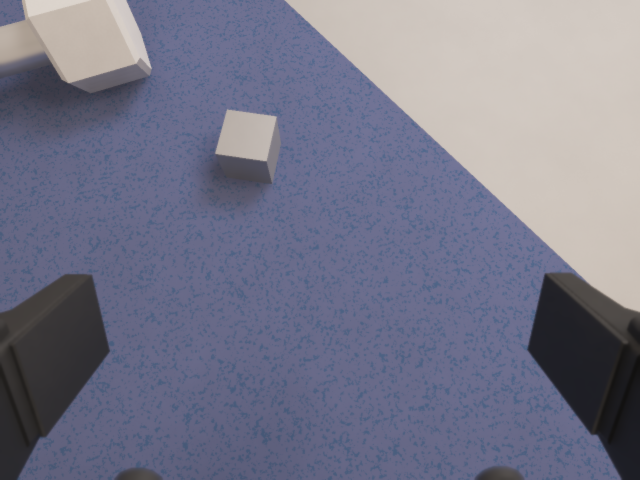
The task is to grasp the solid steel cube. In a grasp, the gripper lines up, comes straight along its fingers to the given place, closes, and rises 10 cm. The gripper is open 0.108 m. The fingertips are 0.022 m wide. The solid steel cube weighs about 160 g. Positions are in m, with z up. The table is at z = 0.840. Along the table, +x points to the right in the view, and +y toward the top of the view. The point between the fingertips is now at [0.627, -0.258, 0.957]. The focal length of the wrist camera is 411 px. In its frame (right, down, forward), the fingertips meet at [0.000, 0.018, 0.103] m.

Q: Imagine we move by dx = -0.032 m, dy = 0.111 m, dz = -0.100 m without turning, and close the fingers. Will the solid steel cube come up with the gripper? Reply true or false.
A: true
